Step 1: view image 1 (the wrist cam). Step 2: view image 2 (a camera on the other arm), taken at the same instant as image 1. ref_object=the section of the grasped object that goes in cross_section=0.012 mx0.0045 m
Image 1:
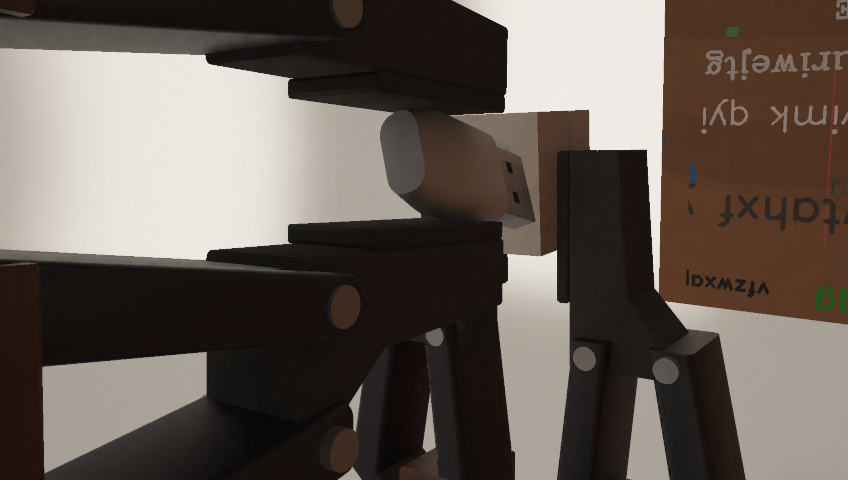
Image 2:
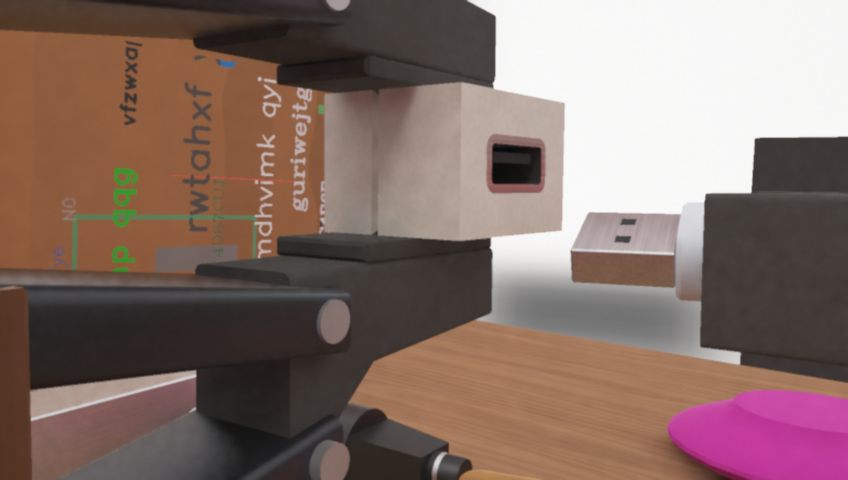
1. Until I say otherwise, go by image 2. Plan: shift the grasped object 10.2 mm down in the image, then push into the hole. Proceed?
Not yet. That move goes the wrong way. Tilt the grasped object's back end 16° towards the camera, pivoting on its leading end. Roll it 21° clockwise, as seen from its back end. Shift the grasped object 10.2 mm up in the image. Then push it straight in.

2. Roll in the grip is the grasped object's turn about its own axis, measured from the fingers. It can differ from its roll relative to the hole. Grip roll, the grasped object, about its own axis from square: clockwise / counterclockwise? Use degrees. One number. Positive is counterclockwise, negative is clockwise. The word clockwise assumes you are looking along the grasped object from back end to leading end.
21
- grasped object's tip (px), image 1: (517,192)
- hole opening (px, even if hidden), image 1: (494,184)
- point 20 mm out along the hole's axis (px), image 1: (433,196)
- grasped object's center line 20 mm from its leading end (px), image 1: (453,170)
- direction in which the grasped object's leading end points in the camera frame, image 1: [0.57, 0.13, 0.81]
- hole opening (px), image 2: (517,164)
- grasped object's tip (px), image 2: (579,245)
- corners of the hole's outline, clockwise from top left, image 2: (491,142), (541,147), (540,184), (491,184)
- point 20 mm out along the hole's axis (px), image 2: (665,163)
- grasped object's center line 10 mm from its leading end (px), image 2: (662,248)
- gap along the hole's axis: 9.5 mm
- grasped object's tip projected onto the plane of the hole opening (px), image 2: (514,241)
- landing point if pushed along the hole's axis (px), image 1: (542,187)
